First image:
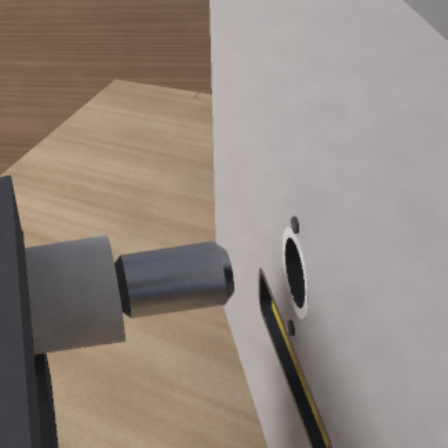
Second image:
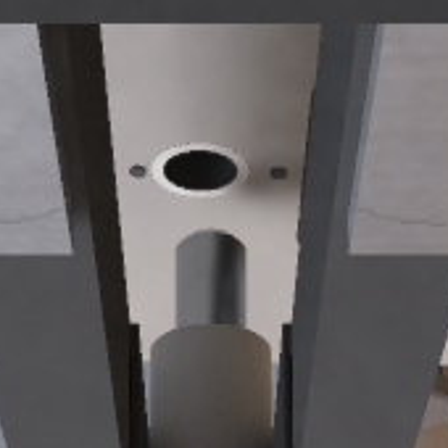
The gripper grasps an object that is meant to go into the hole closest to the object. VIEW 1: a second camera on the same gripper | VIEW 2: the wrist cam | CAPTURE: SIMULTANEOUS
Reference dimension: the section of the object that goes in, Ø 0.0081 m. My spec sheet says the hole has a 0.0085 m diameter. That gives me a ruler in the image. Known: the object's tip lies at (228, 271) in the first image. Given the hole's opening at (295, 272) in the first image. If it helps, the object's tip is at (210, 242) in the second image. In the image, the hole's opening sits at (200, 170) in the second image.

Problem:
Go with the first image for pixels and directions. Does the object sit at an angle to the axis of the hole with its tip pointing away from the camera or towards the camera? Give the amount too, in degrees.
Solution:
away, 1°
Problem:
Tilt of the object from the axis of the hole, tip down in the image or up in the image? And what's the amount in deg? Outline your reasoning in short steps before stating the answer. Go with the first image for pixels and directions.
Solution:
Tip at (228, 271)
20 mm back along its center line: (68, 294)
If it were straight, that would be at (68, 289)
The difference has a component of 5.7 px down in the image
At about 7.86 px/mm, that's 5.7 / 7.86 = 0.7 mm
Its back end leans asin(0.7 / 20) = 2° that way, so its tip points up in the image
Answer: up, 2°
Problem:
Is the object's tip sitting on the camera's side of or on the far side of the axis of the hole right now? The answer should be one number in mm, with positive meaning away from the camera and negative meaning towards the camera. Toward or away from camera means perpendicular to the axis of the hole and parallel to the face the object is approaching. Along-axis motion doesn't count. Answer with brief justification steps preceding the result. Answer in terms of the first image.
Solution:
The first image: tip at (228, 271), hole at (295, 272)
The second image: tip at (210, 242), hole at (200, 170)
Let g be the gap along the axis, d the offset away from the first image's camera, and s the offset downward in the first image
s ≈ -1.0 mm
In the first image it looks 7.6 mm out along the axis: 0.98 g + 0.22 d = 7.6
In the second image it looks 1.3 mm across the axis (right is positive): 0.66 d + 0.76 s = 1.3
Solving: g = 7.1 mm, d = 3.1 mm
Answer: 3.1
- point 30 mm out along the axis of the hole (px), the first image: (45, 300)
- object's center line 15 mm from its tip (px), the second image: (210, 361)
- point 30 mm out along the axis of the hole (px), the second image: (196, 418)
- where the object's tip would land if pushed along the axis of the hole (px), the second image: (211, 185)
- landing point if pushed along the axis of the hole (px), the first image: (287, 264)
